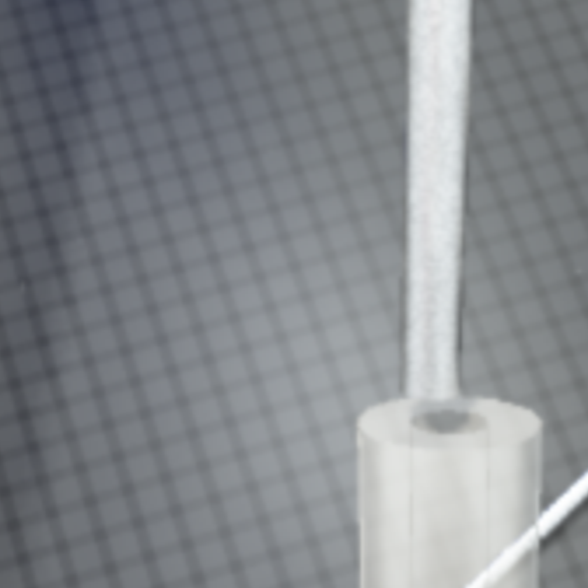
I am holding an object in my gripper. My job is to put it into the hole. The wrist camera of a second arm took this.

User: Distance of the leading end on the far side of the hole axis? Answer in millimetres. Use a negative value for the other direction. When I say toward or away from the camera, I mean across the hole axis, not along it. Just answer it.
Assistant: 0.5
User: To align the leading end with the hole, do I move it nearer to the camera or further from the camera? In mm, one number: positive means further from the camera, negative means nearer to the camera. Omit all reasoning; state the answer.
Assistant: -0.5
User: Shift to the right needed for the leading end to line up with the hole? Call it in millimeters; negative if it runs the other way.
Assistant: 1.8
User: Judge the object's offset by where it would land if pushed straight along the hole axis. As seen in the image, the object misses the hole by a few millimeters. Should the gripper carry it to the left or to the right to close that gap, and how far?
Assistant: To the right, 1.8 mm
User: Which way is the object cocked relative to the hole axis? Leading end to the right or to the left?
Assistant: Left
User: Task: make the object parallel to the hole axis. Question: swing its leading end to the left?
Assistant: No
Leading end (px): (429, 391)
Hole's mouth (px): (449, 421)
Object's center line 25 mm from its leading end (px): (438, 81)
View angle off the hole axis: 73°
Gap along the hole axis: 2.5 mm
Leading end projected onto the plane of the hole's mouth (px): (429, 419)
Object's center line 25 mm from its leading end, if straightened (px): (429, 80)
